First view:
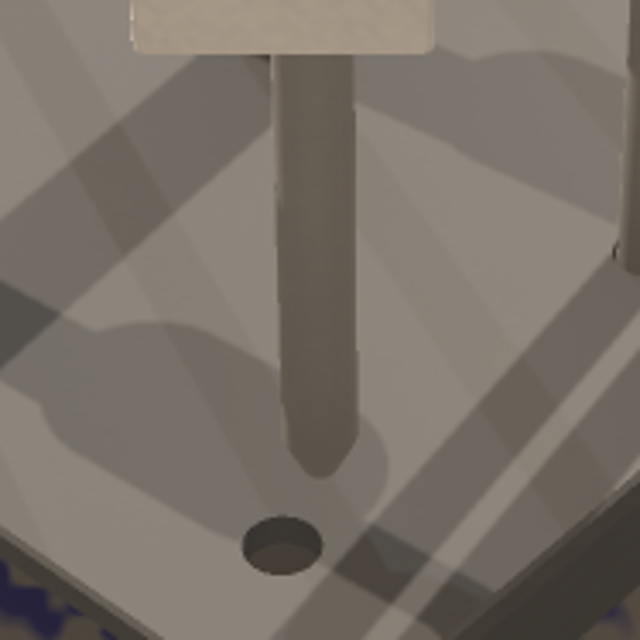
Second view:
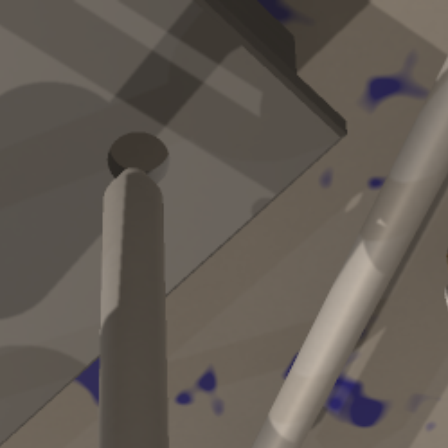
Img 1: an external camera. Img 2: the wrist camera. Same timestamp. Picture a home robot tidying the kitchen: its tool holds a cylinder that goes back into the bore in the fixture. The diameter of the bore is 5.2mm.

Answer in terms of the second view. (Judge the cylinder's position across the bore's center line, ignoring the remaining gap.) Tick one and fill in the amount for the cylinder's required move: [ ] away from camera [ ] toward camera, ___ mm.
Away from camera, 2.6 mm
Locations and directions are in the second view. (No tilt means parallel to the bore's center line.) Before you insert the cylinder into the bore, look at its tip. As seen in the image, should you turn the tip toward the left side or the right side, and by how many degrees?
The right side, 2.1 degrees
